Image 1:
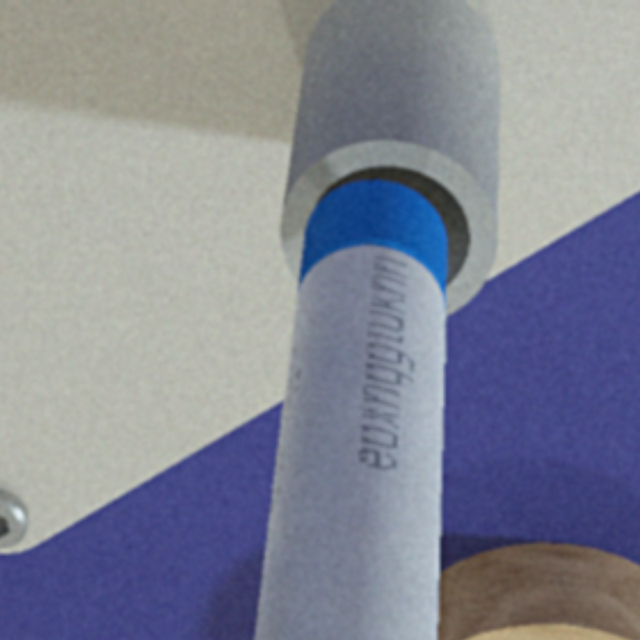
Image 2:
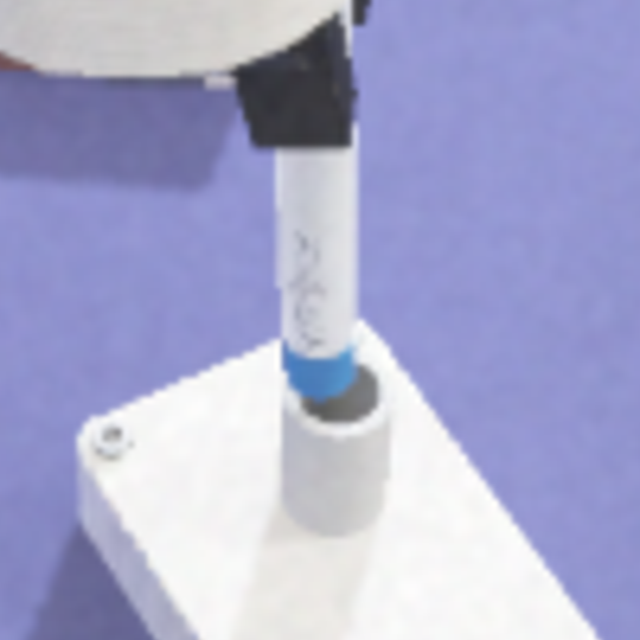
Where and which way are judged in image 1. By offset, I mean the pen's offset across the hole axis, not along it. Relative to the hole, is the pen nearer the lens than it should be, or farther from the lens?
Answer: Nearer
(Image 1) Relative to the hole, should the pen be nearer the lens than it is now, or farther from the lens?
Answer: Farther
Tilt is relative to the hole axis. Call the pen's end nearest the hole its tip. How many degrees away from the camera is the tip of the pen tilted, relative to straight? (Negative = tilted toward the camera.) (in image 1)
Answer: 2.6°
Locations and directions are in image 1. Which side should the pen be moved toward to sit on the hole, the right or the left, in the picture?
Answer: right
